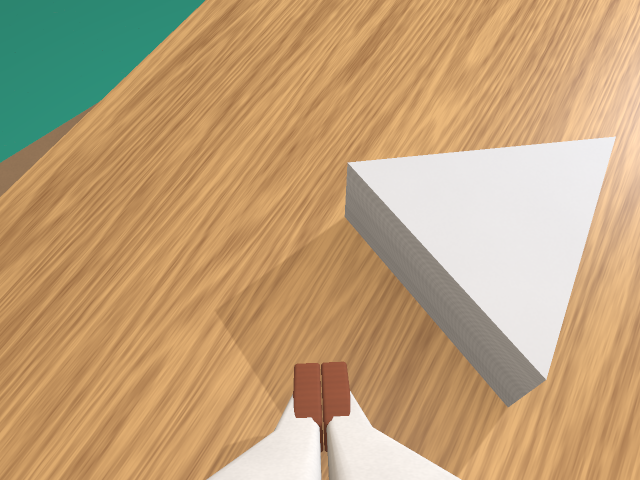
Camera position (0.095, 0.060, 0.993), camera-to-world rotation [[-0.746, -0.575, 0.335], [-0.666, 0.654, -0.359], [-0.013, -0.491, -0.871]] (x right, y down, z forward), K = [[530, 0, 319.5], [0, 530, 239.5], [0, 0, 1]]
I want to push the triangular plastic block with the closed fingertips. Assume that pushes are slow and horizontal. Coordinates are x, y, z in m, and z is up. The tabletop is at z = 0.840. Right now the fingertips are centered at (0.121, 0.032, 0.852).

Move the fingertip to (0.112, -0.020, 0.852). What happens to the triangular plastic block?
It slides along with almost no turn.

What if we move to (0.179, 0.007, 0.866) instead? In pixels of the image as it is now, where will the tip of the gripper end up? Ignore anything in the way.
(231, 171)

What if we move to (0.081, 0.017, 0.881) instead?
(513, 411)

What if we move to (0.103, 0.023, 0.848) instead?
(392, 398)
